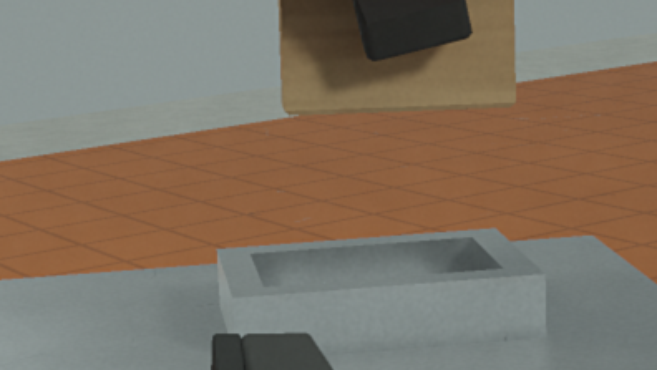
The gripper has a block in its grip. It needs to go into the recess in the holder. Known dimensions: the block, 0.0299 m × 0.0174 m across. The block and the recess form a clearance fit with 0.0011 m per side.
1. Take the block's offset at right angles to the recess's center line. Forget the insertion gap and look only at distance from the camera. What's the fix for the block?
Move it away from the camera.
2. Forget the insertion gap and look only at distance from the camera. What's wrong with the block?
Too close to the camera.
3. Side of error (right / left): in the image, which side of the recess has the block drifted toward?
Right
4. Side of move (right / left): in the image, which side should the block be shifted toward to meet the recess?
Left
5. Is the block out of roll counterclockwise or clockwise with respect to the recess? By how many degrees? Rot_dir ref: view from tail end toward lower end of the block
5° clockwise
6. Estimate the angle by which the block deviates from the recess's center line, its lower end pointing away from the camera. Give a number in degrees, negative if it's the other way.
-6
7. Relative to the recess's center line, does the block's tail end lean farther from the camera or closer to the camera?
farther
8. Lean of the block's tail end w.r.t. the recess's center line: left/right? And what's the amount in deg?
1° right
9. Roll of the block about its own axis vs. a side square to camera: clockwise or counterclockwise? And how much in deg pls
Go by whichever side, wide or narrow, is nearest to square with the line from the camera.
5° counterclockwise
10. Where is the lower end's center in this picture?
[394, 108]
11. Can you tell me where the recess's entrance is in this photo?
[372, 260]
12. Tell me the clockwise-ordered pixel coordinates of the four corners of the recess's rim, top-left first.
[249, 253], [472, 236], [503, 268], [263, 287]
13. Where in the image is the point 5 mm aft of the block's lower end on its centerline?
[393, 71]
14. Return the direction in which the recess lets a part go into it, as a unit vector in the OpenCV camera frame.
[0.06, 0.97, 0.23]
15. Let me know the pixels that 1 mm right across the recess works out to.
7.3
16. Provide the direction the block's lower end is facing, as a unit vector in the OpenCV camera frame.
[0.04, 0.99, 0.13]
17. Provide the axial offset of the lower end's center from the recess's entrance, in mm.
21.3
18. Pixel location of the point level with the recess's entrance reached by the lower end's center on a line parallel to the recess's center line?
[400, 262]
